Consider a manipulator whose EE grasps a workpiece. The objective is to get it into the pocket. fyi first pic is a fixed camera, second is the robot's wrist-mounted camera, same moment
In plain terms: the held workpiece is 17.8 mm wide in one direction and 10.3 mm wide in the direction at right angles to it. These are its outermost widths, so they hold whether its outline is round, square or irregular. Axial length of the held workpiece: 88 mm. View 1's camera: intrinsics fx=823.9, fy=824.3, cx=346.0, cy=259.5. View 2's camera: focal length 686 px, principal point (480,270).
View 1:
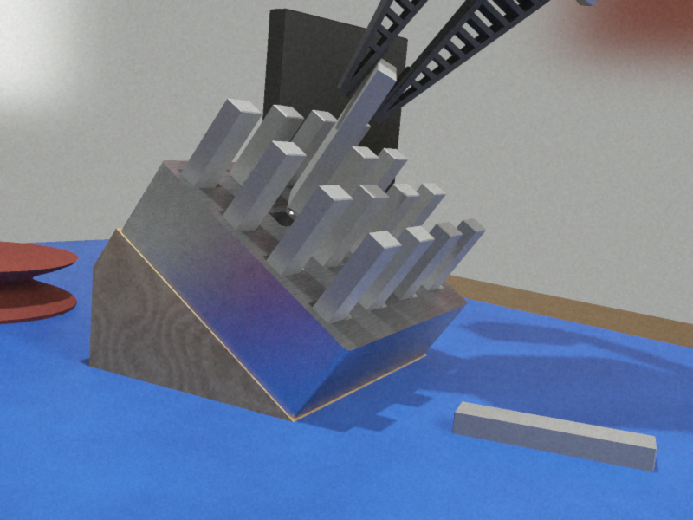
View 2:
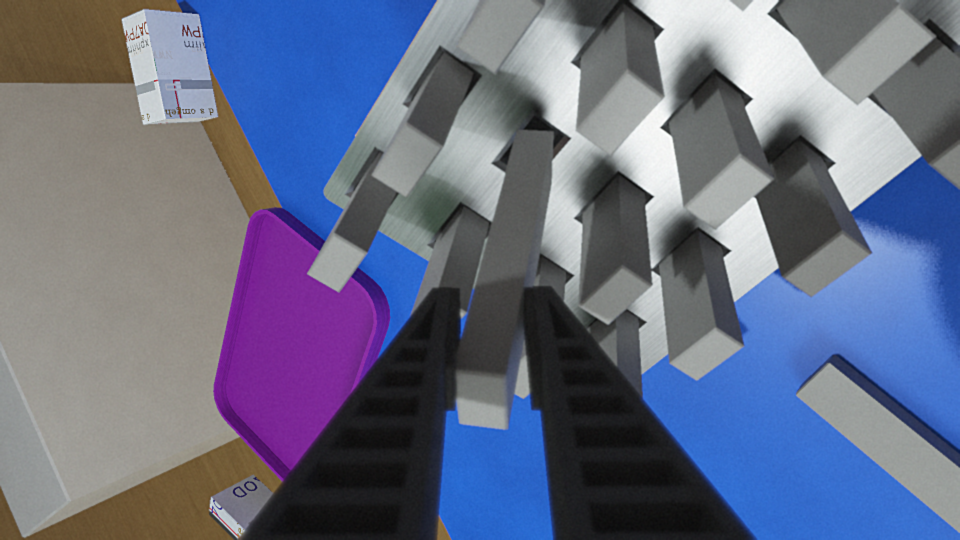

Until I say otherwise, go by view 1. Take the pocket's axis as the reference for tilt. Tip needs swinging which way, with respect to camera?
Toward the camera.
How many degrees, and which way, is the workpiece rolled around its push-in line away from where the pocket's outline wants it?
35° counterclockwise.
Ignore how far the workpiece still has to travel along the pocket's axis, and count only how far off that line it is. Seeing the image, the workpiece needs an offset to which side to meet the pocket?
The left
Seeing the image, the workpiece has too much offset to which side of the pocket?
The right
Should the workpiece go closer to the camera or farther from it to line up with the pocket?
Closer
